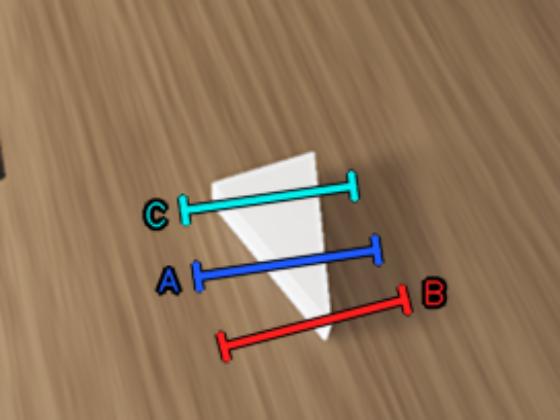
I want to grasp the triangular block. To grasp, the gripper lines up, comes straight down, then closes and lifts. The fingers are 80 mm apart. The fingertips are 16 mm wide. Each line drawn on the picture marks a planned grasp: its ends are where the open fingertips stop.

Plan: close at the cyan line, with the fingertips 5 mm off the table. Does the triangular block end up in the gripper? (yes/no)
yes
